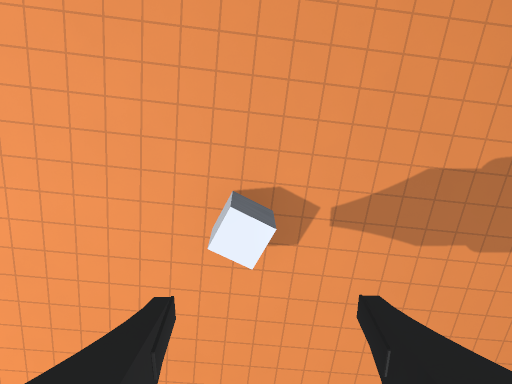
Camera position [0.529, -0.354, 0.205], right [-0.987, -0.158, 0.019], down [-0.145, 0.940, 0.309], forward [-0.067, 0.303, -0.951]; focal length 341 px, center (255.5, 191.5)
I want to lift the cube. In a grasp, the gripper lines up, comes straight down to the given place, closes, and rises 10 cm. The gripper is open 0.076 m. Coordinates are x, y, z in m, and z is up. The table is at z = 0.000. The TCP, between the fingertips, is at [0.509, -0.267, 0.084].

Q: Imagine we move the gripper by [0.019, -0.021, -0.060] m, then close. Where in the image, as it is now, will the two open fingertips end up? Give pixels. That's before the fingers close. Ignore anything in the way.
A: [166, 203] and [301, 203]

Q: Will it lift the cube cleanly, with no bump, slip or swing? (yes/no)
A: no
